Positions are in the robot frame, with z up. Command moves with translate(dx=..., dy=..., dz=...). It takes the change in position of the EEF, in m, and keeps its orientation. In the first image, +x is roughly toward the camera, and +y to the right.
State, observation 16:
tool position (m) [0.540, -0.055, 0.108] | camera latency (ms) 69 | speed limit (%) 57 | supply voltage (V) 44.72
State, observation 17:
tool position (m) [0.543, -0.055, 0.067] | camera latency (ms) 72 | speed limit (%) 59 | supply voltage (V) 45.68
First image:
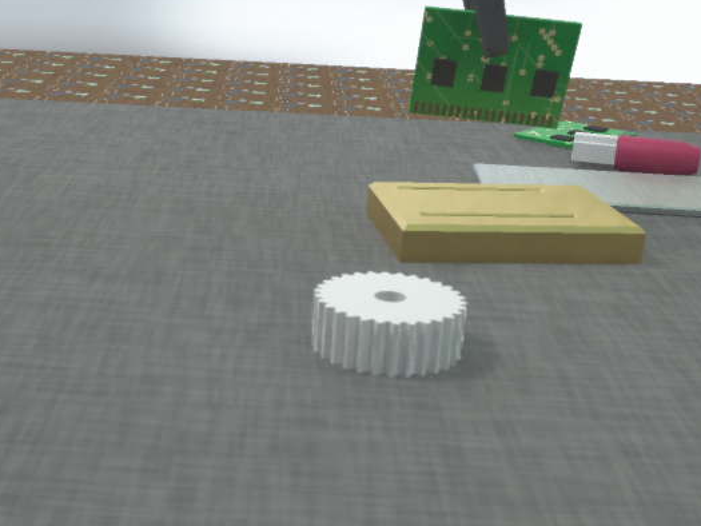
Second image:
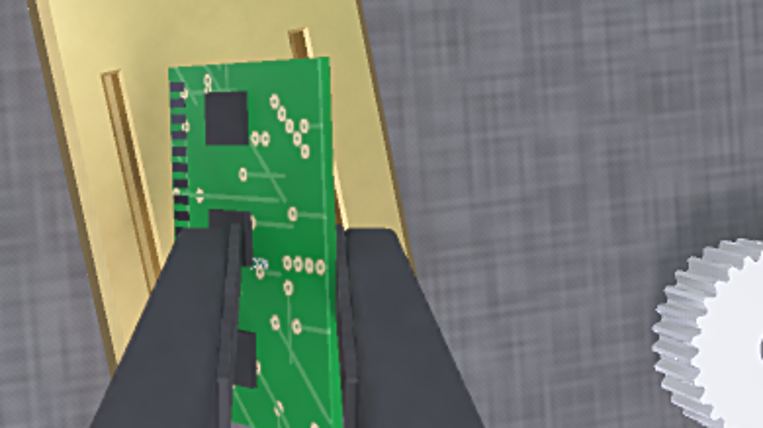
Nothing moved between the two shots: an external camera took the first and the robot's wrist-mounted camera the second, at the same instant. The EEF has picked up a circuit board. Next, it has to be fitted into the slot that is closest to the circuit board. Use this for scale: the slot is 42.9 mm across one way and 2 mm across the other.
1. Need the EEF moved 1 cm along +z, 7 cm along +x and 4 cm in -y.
translate(dx=0.070, dy=-0.040, dz=0.010)

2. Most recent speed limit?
59%
